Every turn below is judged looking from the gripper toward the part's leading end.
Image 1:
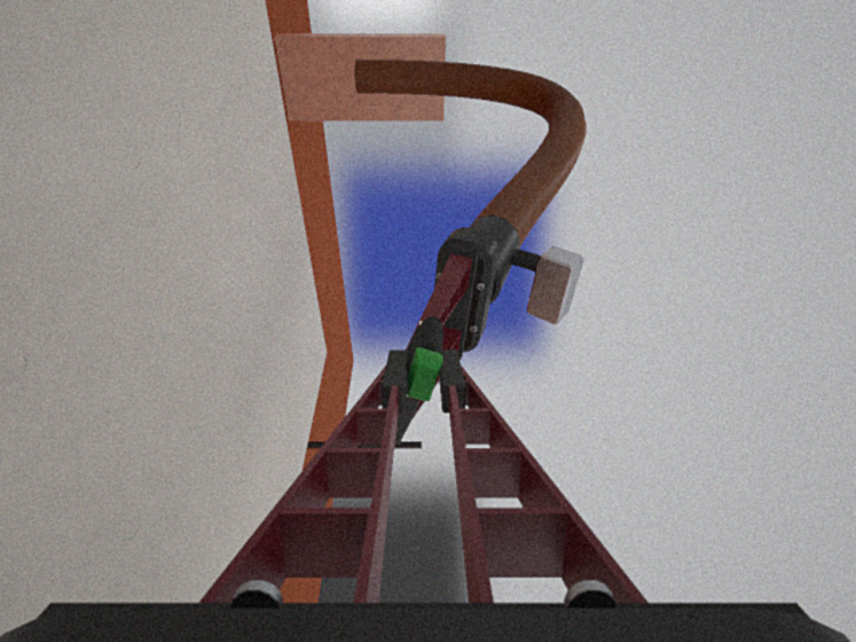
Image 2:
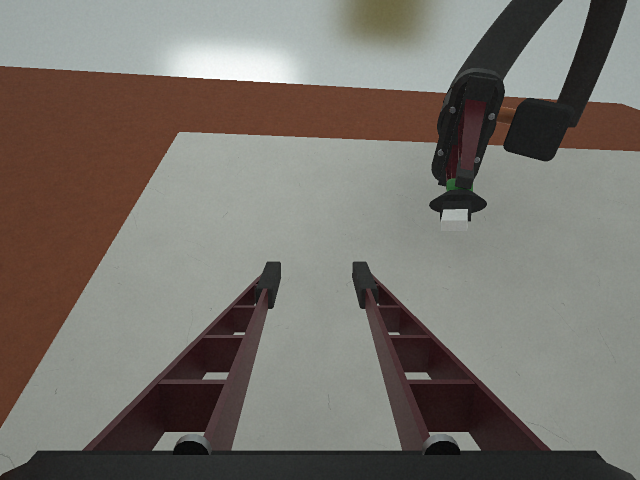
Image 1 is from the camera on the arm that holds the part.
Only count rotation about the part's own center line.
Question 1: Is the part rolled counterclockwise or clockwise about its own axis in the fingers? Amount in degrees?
clockwise, 17°
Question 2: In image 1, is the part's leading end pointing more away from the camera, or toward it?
away
